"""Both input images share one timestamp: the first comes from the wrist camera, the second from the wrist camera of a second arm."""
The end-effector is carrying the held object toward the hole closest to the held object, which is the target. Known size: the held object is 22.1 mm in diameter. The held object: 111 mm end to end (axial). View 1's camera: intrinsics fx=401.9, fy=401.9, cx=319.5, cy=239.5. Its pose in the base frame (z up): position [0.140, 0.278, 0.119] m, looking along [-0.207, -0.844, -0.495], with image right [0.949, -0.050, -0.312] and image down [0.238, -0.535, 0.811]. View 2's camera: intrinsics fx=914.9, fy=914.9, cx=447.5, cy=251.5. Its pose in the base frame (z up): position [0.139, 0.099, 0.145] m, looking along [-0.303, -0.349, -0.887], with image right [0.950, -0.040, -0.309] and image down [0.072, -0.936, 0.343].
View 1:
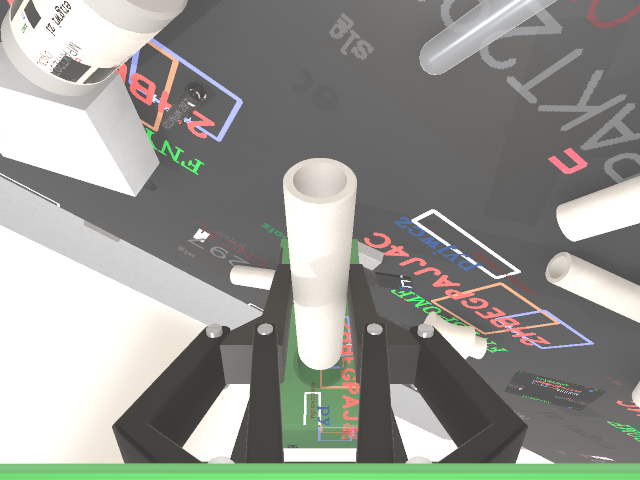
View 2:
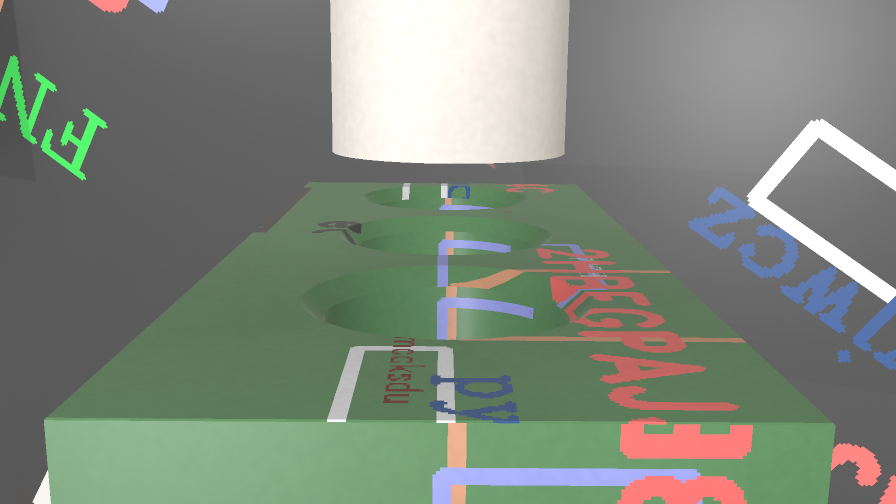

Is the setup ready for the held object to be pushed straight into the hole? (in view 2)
Yes. It's lined up and straight, so push it straight in.
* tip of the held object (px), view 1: (319, 348)
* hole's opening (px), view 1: (319, 361)
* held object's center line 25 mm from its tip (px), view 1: (319, 324)
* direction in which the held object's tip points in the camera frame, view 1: [0.00, 0.66, 0.75]
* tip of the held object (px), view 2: (448, 151)
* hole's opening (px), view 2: (447, 296)
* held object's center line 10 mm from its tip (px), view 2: (449, 44)
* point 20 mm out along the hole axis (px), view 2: (448, 91)
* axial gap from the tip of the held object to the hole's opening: 14 mm
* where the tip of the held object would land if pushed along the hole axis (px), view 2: (447, 296)
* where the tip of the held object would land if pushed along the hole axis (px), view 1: (319, 361)
